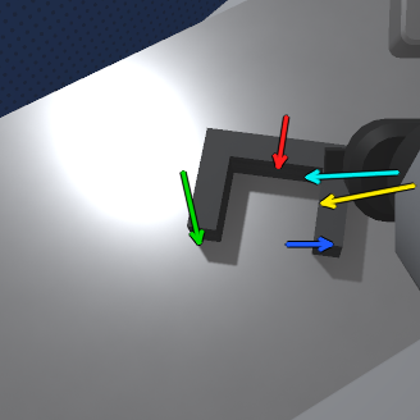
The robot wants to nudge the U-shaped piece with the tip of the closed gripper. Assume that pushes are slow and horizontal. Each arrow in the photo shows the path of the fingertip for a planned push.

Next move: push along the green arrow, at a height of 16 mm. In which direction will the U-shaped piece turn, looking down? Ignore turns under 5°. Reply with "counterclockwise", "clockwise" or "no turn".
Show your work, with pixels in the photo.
The push goes from [183, 172] to [199, 242].
In the photo, it goes mostly down.
The center of mass is at [275, 182].
The push's line passes left of the center of mass.
Pushing down, left of the center of mass, turns it counterclockwise.
Answer: counterclockwise
